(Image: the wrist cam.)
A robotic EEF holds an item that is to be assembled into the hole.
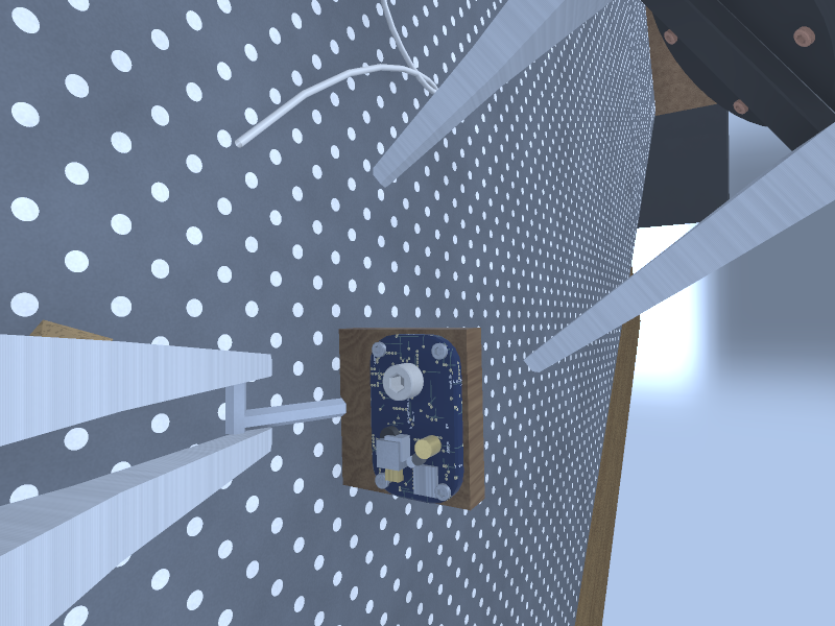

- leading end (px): (342, 407)
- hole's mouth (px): (396, 383)
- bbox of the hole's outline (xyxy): [390, 374, 403, 391]
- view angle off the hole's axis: 34°
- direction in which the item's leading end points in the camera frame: [0.77, 0.00, 0.64]
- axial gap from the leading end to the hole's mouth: 26.3 mm
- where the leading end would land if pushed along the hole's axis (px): (391, 393)
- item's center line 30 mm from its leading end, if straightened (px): (266, 428)
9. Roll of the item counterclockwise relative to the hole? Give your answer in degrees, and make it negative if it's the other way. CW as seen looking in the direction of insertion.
-1
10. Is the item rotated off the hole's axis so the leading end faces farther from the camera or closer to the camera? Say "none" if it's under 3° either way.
closer
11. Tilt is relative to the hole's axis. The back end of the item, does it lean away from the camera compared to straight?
Yes
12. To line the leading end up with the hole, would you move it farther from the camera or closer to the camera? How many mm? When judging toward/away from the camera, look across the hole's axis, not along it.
closer, 3.4 mm
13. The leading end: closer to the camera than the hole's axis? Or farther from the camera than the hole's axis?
farther
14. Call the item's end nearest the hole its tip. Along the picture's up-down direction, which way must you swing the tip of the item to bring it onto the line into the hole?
Upward
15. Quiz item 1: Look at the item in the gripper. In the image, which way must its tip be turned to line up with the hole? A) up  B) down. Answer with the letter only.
A
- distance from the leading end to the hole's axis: 4.5 mm
